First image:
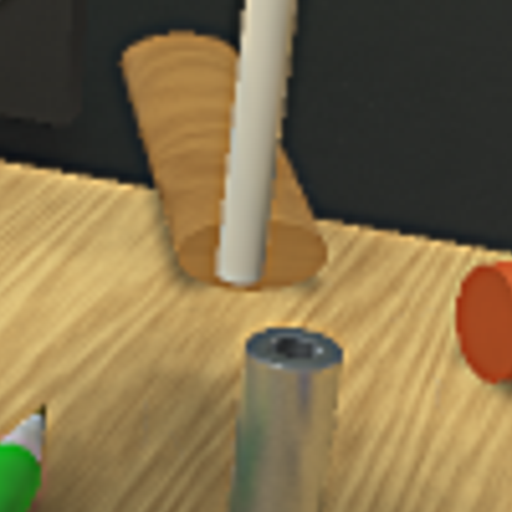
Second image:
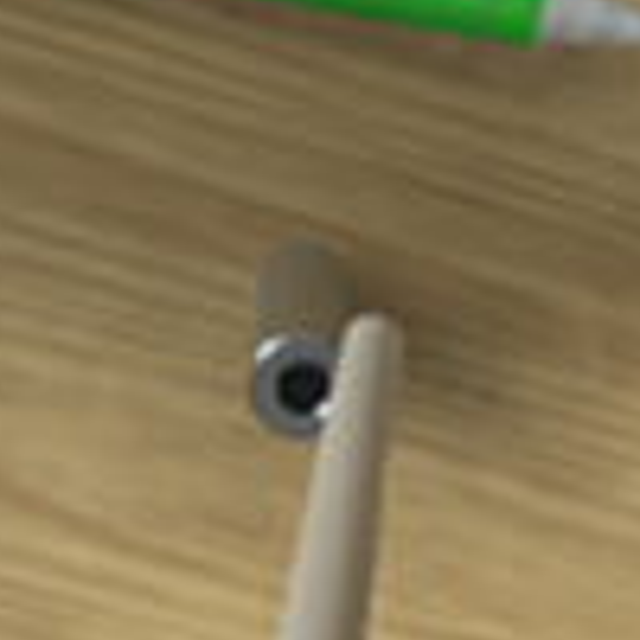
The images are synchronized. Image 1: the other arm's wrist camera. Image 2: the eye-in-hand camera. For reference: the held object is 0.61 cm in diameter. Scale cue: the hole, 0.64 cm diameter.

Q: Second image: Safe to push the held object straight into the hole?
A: Not yet. Tilt the held object's back end 5° right, pivoting on its tip. Move the held object 7.9 mm left and 6.9 mm away from the camera. Then guide it straight in.
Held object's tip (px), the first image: [240, 272]
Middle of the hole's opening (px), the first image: [294, 346]
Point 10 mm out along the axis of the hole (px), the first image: [303, 274]
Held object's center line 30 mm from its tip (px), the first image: [265, 53]
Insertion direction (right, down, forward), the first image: [-0.05, 0.85, 0.52]
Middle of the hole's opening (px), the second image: [304, 389]
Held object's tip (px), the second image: [373, 343]
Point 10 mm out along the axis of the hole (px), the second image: [304, 420]
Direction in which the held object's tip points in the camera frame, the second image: [0.12, -0.26, 0.96]
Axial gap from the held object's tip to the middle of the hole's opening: 6.7 mm
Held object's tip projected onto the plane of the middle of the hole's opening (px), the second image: [371, 325]
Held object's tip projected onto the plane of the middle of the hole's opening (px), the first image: [235, 319]
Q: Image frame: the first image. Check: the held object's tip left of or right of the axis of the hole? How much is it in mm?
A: Left, 8.0 mm
